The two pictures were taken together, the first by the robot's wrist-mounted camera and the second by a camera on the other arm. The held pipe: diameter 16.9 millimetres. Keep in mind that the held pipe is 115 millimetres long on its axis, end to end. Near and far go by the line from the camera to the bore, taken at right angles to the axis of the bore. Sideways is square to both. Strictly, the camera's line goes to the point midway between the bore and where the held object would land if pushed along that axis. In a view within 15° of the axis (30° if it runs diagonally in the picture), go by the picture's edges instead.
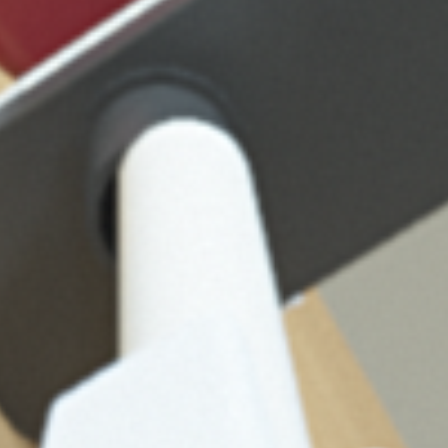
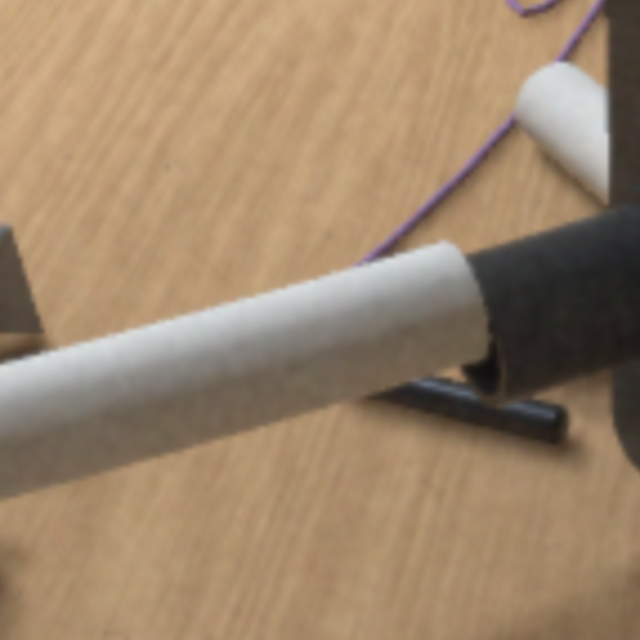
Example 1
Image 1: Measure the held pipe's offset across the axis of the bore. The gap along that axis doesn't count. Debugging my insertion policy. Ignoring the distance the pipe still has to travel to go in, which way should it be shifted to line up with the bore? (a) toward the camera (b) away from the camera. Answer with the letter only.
b
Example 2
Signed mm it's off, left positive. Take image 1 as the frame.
-2.9 mm
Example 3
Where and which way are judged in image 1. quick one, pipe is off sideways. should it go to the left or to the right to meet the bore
to the left
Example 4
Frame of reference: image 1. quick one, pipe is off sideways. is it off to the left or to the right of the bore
to the right
